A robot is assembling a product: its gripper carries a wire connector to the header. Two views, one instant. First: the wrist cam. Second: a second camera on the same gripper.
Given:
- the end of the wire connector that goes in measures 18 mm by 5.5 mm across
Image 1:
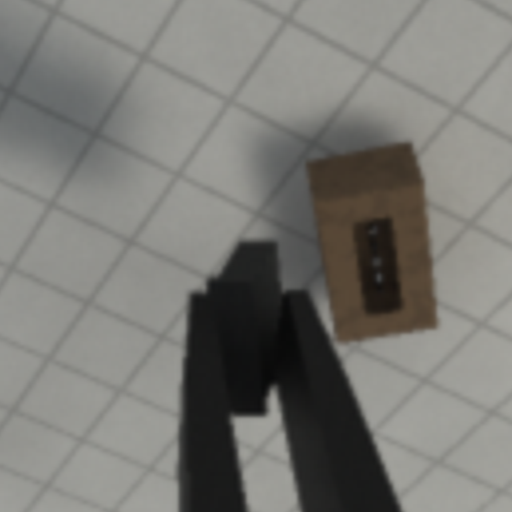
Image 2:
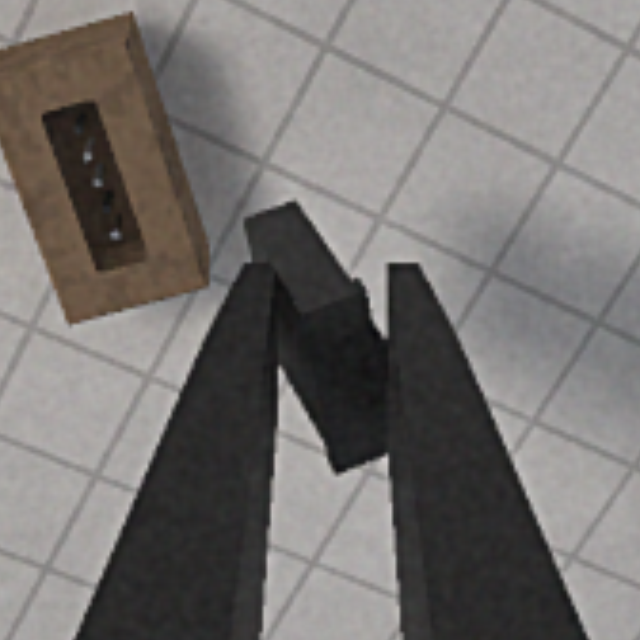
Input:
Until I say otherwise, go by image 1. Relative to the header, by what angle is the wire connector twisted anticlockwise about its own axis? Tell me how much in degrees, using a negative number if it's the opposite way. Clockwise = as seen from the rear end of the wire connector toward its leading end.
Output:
-3
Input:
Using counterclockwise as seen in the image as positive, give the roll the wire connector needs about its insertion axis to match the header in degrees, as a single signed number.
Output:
3
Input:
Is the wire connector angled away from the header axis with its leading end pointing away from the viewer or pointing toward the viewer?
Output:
away
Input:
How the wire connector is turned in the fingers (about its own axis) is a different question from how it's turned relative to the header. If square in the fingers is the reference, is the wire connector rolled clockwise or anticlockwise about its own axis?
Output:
anticlockwise
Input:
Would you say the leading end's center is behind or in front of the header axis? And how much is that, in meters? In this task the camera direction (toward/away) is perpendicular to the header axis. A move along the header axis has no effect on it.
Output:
in front, 0.010 m
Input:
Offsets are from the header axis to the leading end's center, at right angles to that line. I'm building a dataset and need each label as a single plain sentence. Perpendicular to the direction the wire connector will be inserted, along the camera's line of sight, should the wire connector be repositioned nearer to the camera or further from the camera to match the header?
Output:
It should be repositioned further from the camera.
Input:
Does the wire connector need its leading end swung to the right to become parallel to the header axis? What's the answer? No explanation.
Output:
no
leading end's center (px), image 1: [263, 298]
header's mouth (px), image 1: [378, 268]
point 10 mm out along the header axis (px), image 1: [388, 308]
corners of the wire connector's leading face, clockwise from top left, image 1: [238, 239], [277, 239], [288, 355], [250, 354]
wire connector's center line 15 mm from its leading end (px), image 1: [239, 344]
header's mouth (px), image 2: [96, 188]
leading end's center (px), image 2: [285, 282]
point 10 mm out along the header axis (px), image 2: [88, 223]
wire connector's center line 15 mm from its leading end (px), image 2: [343, 374]
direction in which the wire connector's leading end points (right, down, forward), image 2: [-0.36, -0.54, 0.76]
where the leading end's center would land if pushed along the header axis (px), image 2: [279, 226]
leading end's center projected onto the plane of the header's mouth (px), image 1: [256, 239]
